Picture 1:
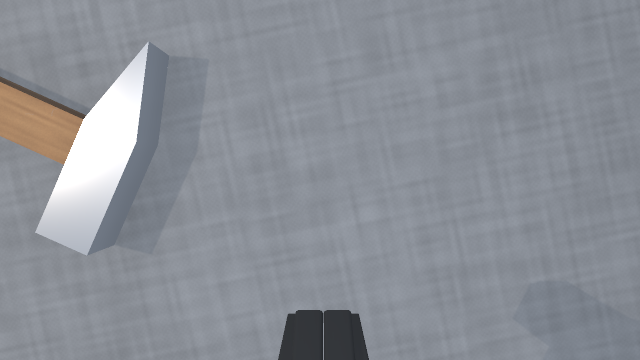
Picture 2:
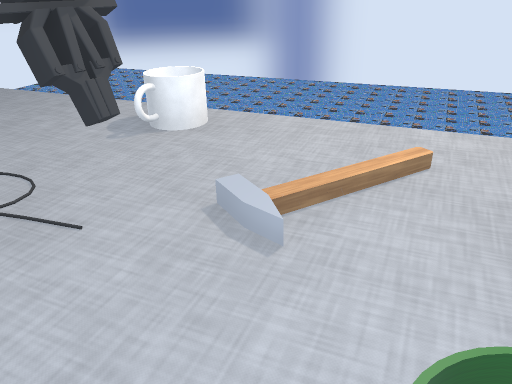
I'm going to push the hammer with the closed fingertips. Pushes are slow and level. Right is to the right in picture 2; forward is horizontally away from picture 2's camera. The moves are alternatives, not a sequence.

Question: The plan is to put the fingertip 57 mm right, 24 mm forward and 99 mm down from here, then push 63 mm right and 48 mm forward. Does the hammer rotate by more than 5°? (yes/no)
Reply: no

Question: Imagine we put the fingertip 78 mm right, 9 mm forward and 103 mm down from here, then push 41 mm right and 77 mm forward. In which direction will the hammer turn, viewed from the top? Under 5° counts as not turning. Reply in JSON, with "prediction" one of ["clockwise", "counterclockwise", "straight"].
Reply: {"prediction": "straight"}

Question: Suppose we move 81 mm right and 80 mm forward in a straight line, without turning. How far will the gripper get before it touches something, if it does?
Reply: All the way

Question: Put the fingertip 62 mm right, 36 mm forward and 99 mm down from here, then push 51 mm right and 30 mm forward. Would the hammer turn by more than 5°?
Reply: No.

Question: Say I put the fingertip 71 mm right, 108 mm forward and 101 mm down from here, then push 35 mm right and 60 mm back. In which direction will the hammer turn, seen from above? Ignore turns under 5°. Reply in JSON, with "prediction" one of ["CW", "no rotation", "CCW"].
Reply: {"prediction": "CCW"}

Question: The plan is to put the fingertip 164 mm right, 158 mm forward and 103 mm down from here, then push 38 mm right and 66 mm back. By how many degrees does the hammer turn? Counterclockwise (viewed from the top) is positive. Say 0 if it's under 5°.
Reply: -21

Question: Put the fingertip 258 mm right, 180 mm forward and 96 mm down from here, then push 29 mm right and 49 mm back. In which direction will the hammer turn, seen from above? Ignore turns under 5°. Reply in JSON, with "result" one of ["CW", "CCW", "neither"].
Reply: {"result": "CW"}

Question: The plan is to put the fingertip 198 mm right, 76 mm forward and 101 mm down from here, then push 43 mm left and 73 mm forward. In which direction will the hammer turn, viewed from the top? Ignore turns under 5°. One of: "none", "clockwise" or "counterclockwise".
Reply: counterclockwise

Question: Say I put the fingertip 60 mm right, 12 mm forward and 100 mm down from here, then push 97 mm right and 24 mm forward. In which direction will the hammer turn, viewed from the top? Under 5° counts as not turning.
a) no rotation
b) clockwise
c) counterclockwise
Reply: c

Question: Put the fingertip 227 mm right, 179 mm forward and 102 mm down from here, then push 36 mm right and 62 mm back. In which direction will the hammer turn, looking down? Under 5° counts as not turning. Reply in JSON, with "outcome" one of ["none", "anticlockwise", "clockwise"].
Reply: {"outcome": "clockwise"}

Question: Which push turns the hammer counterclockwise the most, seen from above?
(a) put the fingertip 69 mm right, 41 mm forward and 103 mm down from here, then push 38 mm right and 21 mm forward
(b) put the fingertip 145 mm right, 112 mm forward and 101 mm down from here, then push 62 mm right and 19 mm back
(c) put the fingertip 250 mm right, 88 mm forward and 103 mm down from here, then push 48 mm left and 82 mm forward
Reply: (c)

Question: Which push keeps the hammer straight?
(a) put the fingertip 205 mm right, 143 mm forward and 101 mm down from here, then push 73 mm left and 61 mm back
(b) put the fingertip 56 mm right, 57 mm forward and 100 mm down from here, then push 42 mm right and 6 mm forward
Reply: (b)
